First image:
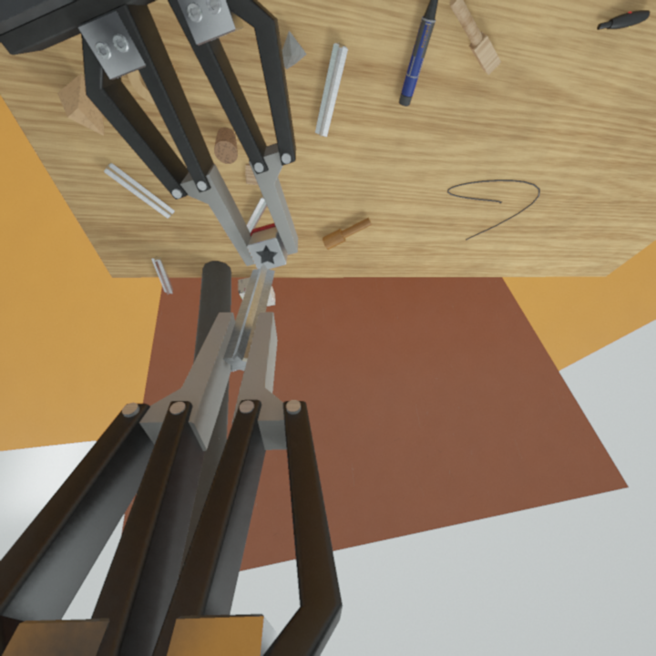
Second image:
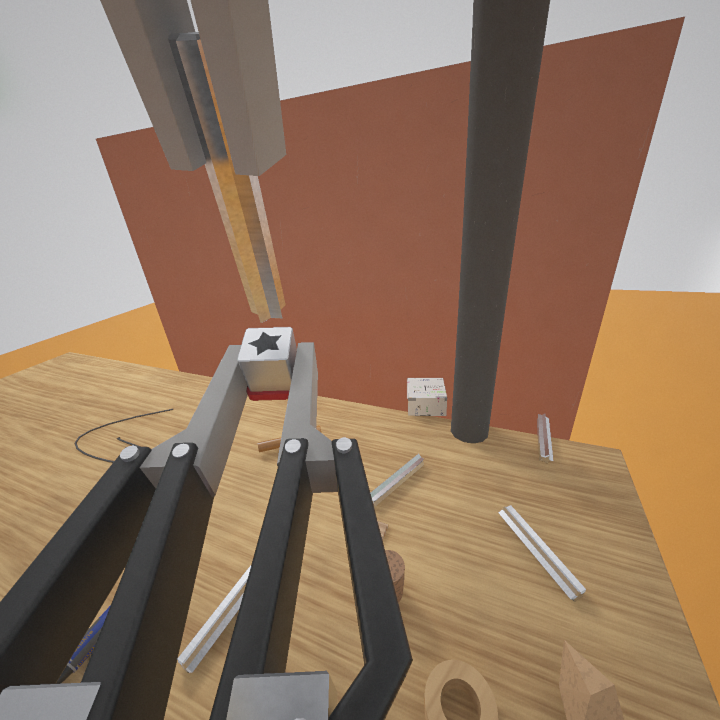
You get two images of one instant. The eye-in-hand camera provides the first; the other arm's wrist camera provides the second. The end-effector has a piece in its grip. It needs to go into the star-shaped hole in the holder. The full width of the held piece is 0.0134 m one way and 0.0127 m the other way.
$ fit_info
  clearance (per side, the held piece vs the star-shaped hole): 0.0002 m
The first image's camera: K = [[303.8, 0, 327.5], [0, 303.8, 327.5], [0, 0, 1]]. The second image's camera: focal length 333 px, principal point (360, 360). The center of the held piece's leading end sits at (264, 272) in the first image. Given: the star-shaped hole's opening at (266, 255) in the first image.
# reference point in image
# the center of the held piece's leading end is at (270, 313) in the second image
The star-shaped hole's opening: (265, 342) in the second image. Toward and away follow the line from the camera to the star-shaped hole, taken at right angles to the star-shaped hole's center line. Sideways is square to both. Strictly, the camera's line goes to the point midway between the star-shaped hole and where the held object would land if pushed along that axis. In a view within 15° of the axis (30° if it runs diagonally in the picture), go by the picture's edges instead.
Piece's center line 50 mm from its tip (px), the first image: (250, 322)
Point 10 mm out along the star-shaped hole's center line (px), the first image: (264, 263)
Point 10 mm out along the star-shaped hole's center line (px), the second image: (260, 323)
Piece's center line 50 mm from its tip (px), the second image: (232, 174)
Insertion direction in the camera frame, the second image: [0.01, 0.68, 0.73]
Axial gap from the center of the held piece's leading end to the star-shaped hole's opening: 10.0 mm
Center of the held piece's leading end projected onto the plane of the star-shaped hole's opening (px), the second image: (275, 332)
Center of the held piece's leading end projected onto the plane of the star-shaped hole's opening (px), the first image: (266, 264)
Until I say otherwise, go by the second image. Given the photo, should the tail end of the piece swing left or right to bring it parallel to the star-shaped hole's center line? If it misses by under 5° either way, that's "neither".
neither
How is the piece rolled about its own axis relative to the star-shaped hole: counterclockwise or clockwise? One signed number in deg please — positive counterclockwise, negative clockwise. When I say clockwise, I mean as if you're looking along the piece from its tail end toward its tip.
-1
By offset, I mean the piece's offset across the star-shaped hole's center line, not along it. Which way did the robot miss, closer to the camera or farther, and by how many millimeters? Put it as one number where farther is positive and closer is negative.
+4.8 mm
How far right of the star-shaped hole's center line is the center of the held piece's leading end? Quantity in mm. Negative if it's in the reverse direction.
4.6
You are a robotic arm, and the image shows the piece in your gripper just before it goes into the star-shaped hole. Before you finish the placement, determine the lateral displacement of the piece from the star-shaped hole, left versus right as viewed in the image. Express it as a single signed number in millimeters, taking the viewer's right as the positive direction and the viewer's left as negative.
+4.6 mm
